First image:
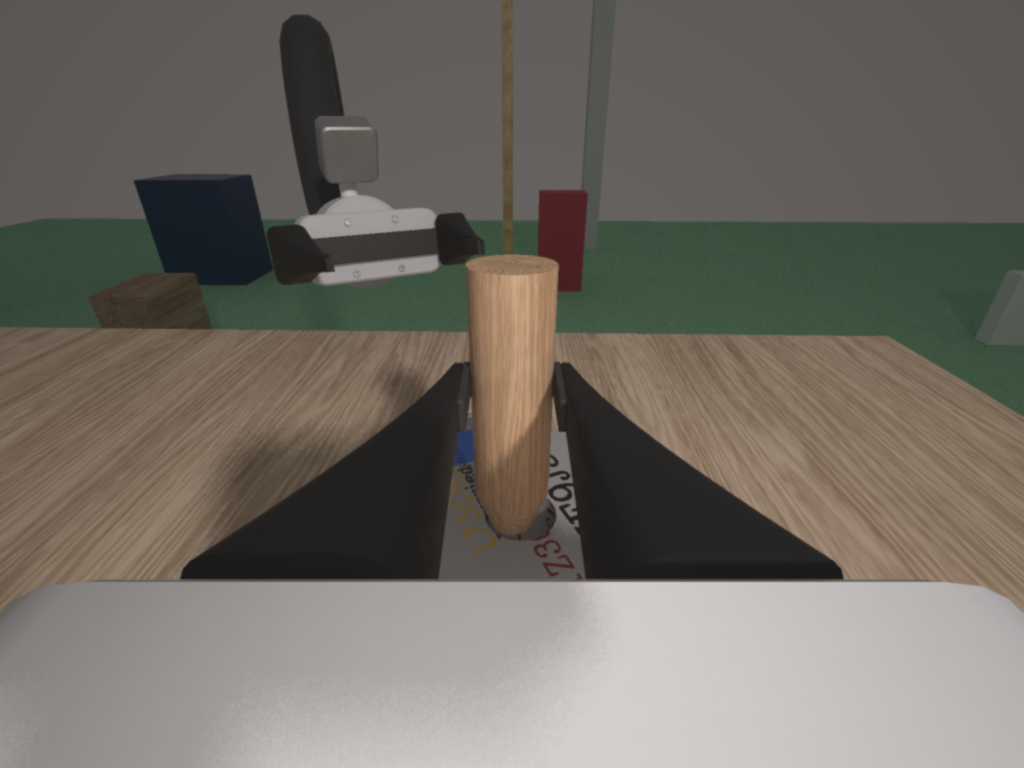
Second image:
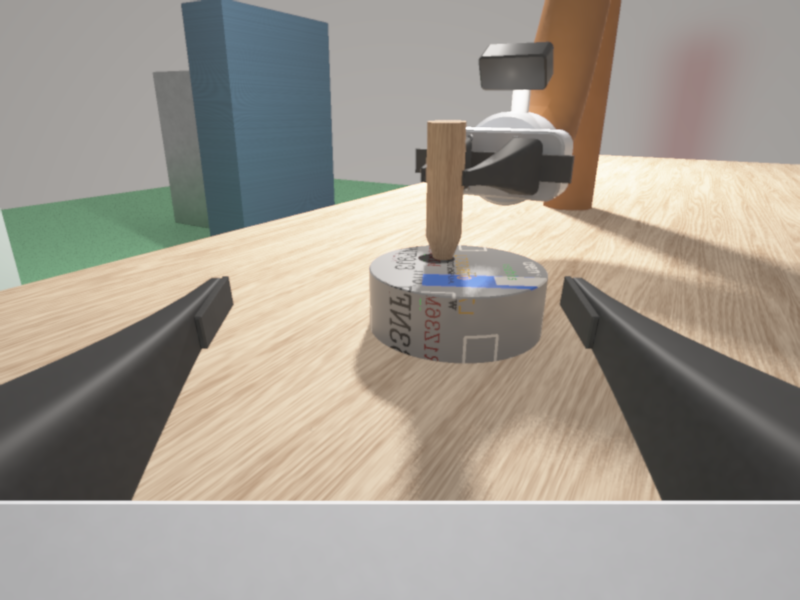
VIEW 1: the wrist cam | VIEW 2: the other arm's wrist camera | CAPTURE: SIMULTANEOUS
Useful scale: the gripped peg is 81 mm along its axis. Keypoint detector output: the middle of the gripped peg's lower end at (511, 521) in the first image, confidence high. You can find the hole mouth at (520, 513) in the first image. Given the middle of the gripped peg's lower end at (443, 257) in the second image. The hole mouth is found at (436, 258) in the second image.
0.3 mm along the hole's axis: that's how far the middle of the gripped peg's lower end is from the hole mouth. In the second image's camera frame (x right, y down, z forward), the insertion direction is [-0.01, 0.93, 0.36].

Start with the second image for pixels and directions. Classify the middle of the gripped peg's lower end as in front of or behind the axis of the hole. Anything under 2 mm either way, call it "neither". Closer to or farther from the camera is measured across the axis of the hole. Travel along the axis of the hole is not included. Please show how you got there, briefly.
The second image: leading end at (443, 257), hole at (436, 258)
The first image: leading end at (511, 521), hole at (520, 513)
Let g be the gap along the axis, d the offset away from the second image's camera, and s the offset to the right in the second image
s ≈ 4.1 mm
In the second image it looks 1.0 mm out along the axis: 0.96 g + 0.28 d = 1.0
In the first image it looks -2.5 mm out along the axis: 0.73 g - 0.62 d - 0.28 s = -2.5
Solving: g = 0.3 mm, d = 2.5 mm
Answer: behind
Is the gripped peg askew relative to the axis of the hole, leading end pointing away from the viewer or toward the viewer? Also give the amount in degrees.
2 degrees away
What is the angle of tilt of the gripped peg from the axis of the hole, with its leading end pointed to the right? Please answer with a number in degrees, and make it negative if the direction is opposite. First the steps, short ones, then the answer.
Leading end at (443, 257)
50 mm back along its center line: (445, 176)
If it were straight, that would be at (446, 176)
The difference has a component of 1.1 px to the left
At about 1.68 px/mm, that's 1.1 / 1.68 = 0.7 mm
Its rear end leans asin(0.7 / 50) = 1° that way, so its leading end points to the right
Answer: 1
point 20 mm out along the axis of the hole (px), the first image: (521, 463)
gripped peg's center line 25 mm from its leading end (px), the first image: (511, 455)
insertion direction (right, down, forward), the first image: [0.00, 0.88, 0.47]
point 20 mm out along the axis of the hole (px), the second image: (437, 227)
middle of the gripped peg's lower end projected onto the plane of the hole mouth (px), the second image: (443, 257)
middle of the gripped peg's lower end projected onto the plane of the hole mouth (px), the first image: (511, 522)
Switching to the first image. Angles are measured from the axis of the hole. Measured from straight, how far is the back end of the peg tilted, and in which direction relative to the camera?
2°, away from the camera
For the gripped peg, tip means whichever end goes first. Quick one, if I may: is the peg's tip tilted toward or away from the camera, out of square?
Toward
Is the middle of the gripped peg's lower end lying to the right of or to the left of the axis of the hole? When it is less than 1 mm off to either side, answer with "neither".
left
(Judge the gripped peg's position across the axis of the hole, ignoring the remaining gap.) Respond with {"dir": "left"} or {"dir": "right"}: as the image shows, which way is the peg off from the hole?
{"dir": "left"}
